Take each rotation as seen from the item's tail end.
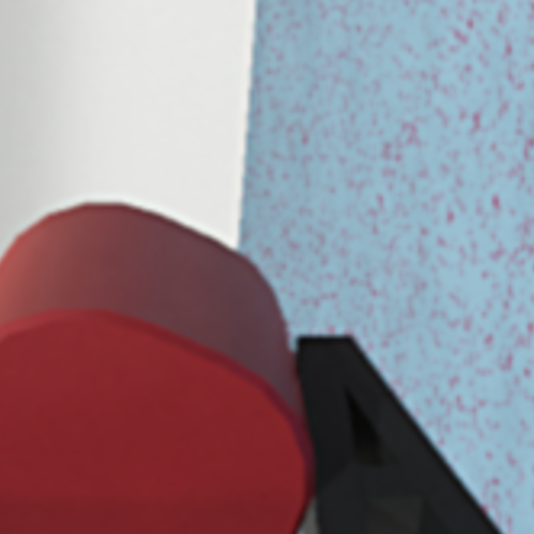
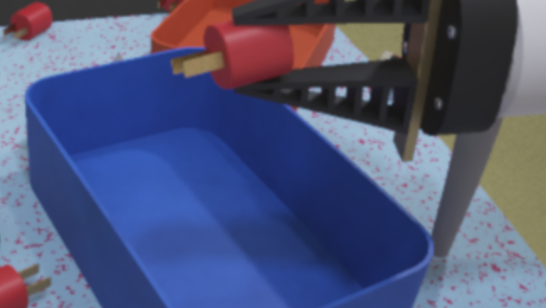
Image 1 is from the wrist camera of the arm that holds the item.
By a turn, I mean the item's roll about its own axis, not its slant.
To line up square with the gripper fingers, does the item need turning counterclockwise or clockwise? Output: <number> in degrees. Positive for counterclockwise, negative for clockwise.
26

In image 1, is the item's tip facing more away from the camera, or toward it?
away
